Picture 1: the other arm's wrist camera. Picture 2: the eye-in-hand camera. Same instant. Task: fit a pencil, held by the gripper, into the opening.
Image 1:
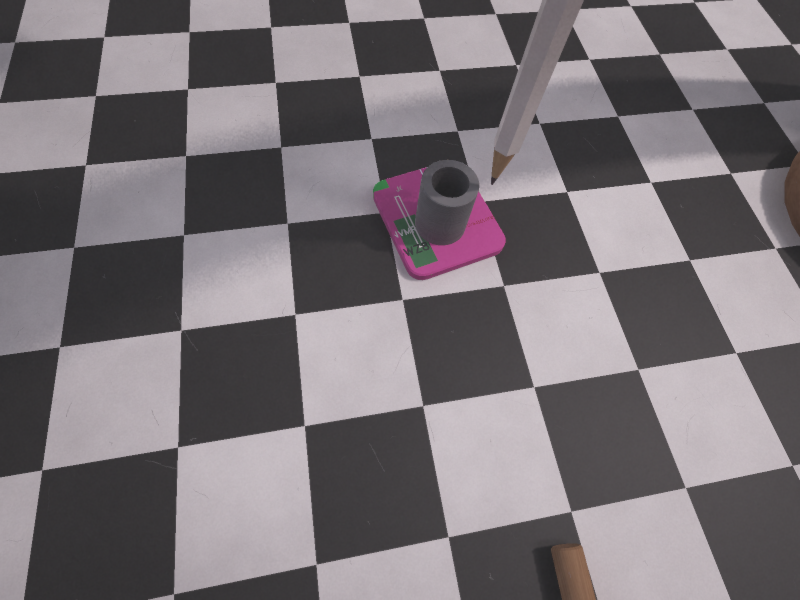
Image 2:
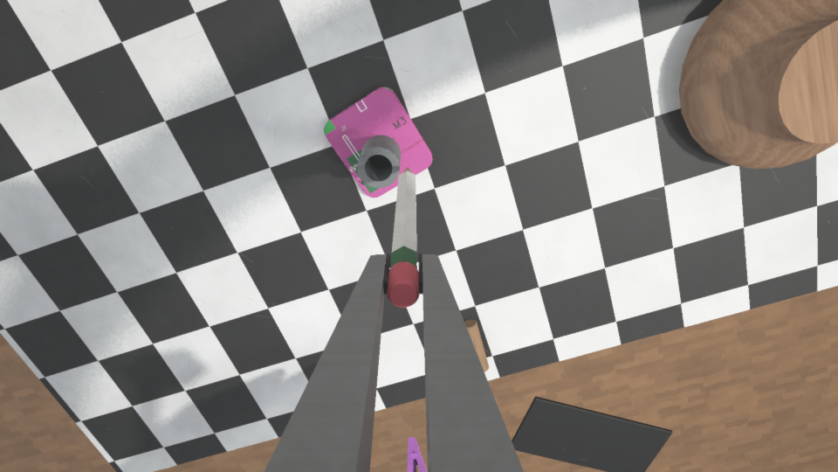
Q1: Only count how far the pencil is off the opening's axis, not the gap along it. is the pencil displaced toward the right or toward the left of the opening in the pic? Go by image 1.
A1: toward the right
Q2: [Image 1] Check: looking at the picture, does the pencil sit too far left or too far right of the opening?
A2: Too far right
